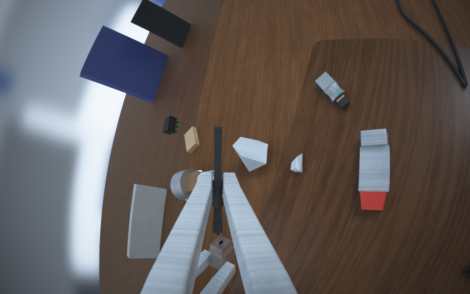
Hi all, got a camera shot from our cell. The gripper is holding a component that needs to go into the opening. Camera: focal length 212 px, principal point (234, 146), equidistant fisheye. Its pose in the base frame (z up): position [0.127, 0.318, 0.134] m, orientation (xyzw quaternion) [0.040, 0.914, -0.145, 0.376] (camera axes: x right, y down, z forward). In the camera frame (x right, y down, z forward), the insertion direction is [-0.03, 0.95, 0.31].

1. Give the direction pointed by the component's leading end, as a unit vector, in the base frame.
[0.40, 0.82, -0.40]

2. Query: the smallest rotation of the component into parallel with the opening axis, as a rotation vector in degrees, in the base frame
[-1, 0, 0]

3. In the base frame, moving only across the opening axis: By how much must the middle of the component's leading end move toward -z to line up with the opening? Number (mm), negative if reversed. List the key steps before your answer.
Move to the right ≈ 2.1 mm, along [-0.66, -0.06, -0.75]
Move further from the camera ≈ -0.1 mm, along [0.64, -0.57, -0.52]
z: 2.1 × -0.75 + -0.1 × -0.52 = -1.5 mm
So: 1.5

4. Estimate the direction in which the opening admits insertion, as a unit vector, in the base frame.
[0.40, 0.82, -0.42]

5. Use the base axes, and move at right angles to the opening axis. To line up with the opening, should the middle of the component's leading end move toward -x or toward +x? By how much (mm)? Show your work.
Move to the right ≈ 2.1 mm, along [-0.66, -0.06, -0.75]
Move further from the camera ≈ -0.1 mm, along [0.64, -0.57, -0.52]
x: 2.1 × -0.66 + -0.1 × 0.64 = -1.5 mm
So: -x, 1.5 mm

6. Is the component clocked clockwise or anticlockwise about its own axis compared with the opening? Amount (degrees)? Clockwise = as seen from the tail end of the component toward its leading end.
Hard to tell from this view: somewhere between 2° anticlockwise and 66° anticlockwise. A closer look or another angle would help.

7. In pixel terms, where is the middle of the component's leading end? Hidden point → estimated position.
(217, 233)

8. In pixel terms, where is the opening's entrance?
(220, 242)

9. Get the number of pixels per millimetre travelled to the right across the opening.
1.4

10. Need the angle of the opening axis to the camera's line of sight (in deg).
46°

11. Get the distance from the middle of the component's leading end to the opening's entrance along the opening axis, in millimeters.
8.8 mm

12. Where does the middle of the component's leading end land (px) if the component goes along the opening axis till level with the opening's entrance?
(218, 242)

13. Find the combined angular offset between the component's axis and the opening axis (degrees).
1°
